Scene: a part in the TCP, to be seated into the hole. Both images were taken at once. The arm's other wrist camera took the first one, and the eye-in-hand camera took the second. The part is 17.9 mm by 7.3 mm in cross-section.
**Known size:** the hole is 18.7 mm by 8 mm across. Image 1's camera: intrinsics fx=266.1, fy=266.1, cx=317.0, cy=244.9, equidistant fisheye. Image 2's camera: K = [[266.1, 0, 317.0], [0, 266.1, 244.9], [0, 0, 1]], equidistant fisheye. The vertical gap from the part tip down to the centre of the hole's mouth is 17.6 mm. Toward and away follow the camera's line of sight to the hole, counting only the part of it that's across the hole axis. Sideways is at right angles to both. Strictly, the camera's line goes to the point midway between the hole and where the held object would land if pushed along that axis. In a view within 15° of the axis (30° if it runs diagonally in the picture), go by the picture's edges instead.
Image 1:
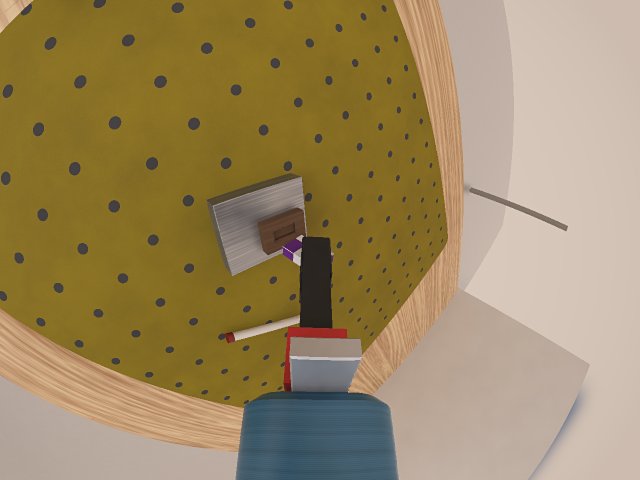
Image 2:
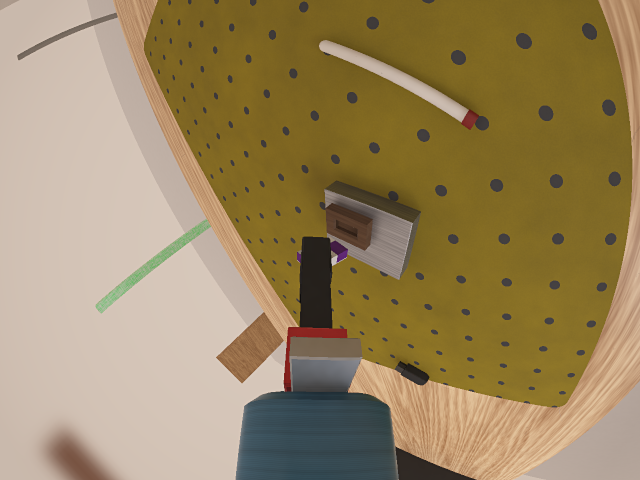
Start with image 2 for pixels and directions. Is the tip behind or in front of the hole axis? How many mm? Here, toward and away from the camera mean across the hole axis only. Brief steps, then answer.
Image 2: tip at [338, 246], hole at [345, 229]
Image 1: tip at [292, 244], hole at [285, 232]
Let g be the gap along the axis, d the offset away from image 2's camera, and s the offset downward in image 2
s ≈ 5.1 mm
In image 2 it looks 11.7 mm out along the axis: 0.77 g + 0.63 d - 0.01 s = 11.7
In image 1 it looks 4.3 mm across the axis (down is positive): -0.95 d + 0.3 s = 4.3
Solving: g = 17.6 mm, d = -2.9 mm
Answer: 2.9 mm in front

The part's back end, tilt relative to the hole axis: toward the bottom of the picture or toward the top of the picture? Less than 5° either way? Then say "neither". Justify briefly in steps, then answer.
Tip at [338, 246]
10 mm back along its center line: [327, 252]
If it were straight, that would be at [329, 255]
The difference has a component of 3.6 px toward the top of the picture
At about 1.51 px/mm, that's 3.6 / 1.51 = 2.4 mm
Its back end leans asin(2.4 / 10) = 14° that way, so its tip points toward the bottom of the picture
Answer: Up
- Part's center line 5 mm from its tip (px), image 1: [297, 247]
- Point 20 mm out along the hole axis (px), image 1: [301, 242]
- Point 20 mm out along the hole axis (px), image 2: [329, 245]
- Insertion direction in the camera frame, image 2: [0.62, -0.57, 0.54]
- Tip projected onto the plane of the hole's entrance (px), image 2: [352, 232]
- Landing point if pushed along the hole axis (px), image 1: [278, 235]

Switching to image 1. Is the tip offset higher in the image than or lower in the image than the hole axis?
Lower
